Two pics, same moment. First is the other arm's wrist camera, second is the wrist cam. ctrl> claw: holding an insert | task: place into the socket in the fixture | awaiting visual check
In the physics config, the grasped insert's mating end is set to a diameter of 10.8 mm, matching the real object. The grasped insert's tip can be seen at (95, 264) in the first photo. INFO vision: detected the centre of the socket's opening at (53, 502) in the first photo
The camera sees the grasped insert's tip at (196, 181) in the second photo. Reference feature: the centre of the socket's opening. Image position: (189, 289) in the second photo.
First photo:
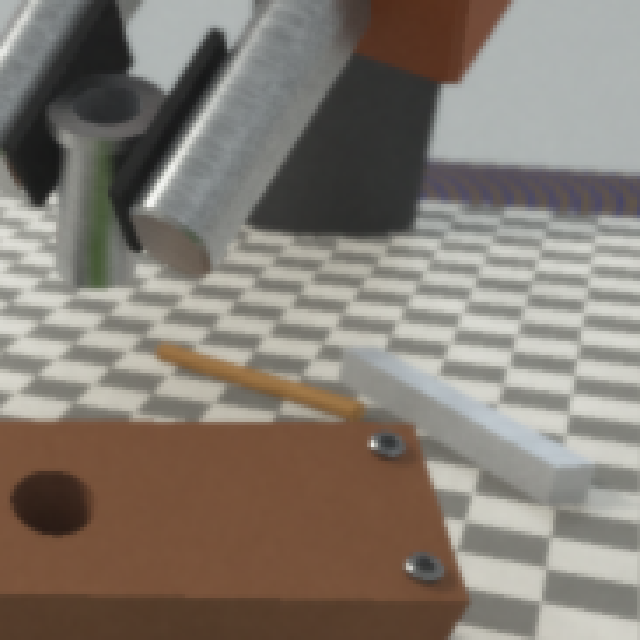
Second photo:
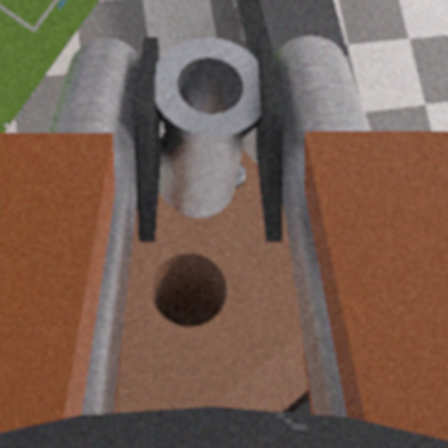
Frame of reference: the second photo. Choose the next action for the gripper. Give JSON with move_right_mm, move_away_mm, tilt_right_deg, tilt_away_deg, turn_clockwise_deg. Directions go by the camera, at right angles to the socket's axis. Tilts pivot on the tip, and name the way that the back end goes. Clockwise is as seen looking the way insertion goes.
{"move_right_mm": -1.9, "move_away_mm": 4.2, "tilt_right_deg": -5, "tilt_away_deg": 0, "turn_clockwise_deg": 0}

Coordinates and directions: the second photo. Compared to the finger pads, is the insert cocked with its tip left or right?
Left

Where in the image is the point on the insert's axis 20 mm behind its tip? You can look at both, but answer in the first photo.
(105, 133)

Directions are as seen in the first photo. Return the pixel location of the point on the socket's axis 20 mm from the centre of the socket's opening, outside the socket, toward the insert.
(69, 414)

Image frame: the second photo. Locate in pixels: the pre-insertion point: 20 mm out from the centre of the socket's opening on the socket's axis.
(186, 235)

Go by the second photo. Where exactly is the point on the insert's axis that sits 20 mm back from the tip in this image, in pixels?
(207, 102)

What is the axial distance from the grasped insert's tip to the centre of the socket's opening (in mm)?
44.4 mm

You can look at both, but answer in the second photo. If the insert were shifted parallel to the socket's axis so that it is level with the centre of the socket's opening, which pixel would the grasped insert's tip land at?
(201, 312)

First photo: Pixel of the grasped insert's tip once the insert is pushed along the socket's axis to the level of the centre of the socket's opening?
(57, 480)

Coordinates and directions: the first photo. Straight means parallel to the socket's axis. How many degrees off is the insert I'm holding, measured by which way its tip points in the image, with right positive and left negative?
5°

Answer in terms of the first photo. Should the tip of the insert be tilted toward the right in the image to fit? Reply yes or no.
no

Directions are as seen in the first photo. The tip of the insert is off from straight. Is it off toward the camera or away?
toward

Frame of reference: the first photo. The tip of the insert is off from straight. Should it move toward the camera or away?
away
